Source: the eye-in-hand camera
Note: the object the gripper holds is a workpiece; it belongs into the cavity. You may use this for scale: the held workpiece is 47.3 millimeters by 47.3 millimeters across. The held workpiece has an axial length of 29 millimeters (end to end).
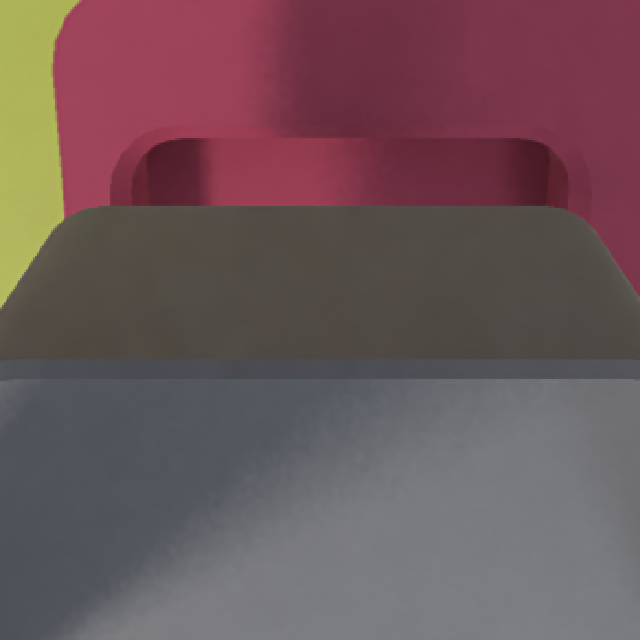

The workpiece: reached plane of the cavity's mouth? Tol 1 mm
no

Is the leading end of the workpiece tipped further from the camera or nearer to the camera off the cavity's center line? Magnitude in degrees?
0°
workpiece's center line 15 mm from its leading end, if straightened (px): (323, 556)
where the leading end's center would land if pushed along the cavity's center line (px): (323, 325)
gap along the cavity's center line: 26 mm

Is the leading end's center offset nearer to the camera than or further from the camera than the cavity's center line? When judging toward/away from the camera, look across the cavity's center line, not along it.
nearer

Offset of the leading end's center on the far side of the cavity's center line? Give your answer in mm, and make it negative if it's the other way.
-3
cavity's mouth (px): (349, 347)
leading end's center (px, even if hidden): (323, 450)
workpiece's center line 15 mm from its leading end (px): (323, 556)
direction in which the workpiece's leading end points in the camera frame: [0.00, -0.32, 0.95]
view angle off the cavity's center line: 27°
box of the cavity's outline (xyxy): [125, 143, 577, 526]
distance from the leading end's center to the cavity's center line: 4 mm
